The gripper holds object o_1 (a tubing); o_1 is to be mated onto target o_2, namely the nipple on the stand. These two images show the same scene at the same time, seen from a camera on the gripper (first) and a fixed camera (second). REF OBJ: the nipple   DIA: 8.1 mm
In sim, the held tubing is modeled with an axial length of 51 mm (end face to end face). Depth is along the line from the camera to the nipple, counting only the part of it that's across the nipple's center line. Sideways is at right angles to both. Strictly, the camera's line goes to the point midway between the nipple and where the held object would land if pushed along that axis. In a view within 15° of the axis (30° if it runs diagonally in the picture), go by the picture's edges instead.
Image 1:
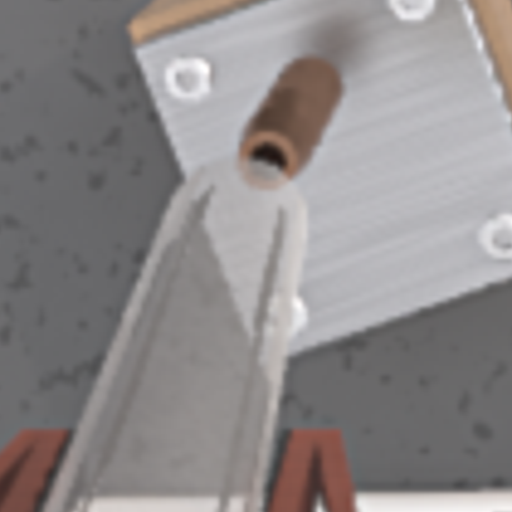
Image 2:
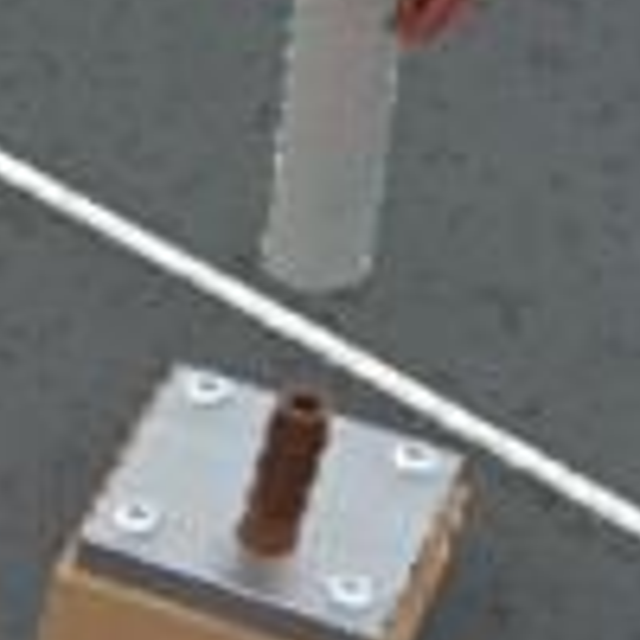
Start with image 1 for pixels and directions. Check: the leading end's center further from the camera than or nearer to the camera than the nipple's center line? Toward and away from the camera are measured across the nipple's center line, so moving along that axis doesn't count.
Nearer
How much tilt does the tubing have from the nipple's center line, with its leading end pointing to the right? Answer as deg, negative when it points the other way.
-6
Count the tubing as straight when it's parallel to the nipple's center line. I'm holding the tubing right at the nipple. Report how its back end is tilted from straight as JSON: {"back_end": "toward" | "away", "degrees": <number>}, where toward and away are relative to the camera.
{"back_end": "toward", "degrees": 5}
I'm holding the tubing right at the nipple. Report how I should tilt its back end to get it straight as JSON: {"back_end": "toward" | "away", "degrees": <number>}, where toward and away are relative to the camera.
{"back_end": "away", "degrees": 5}
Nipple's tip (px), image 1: (267, 161)
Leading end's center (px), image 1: (237, 225)
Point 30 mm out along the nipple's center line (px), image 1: (183, 303)
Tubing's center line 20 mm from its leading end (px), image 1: (206, 334)
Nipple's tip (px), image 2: (305, 404)
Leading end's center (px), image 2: (316, 263)
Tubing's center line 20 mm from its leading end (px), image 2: (335, 118)
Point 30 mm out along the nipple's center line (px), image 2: (364, 206)
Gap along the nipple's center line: 21.4 mm
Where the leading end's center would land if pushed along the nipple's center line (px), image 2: (276, 403)
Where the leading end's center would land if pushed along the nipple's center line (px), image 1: (289, 134)
